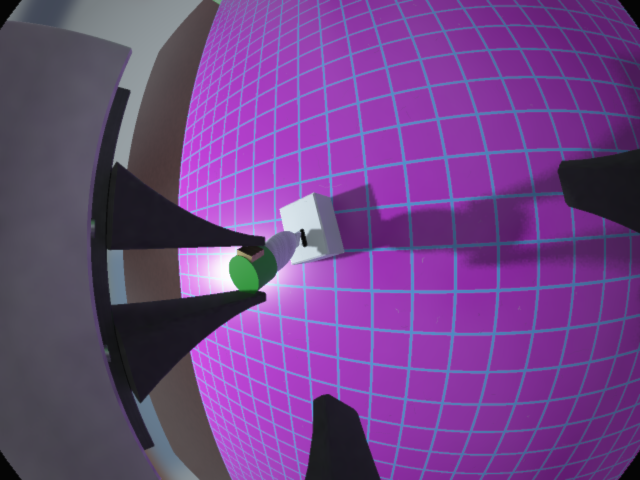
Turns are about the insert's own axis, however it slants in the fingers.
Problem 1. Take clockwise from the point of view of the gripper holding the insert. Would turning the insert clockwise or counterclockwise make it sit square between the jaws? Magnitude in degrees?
counterclockwise, 20°
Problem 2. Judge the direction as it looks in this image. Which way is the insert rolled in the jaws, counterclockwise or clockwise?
clockwise
